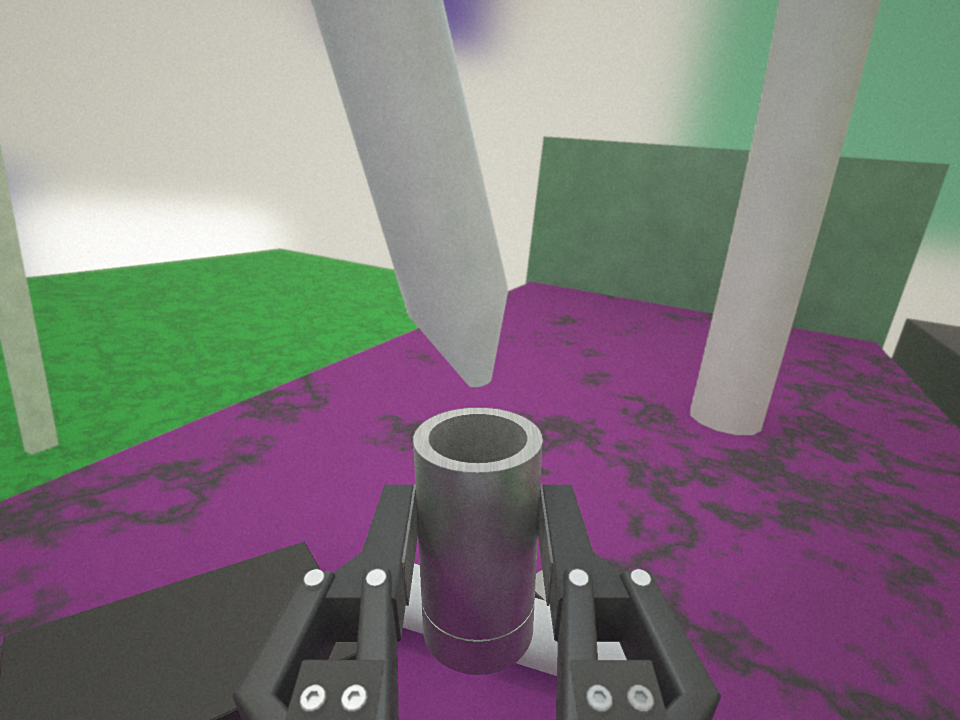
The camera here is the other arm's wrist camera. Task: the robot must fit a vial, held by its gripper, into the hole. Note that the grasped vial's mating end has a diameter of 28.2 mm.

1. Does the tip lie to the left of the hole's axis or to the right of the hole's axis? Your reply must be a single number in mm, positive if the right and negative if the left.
0.5
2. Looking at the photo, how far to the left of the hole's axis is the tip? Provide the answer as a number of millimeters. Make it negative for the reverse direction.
-0.5
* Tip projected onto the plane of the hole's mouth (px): (479, 428)
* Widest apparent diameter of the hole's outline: 99 px
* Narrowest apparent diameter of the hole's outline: 49 px
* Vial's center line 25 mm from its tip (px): (458, 301)
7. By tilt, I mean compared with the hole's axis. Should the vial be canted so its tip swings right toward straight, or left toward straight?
Left
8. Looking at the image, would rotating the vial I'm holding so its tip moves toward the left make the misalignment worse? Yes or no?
No
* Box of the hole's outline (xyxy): [428, 414, 527, 462]
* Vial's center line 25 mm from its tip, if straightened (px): (479, 297)
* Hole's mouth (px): (477, 436)
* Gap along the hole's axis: 15.4 mm
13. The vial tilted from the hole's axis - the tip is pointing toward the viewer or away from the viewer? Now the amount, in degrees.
2.2° away
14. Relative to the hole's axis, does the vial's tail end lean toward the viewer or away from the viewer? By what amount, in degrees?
2.2° toward
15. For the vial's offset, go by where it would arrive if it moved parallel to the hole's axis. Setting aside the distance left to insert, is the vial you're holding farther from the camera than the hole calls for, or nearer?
Farther
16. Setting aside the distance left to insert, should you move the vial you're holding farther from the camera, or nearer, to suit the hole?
Nearer
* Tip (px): (479, 381)
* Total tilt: 13.8°
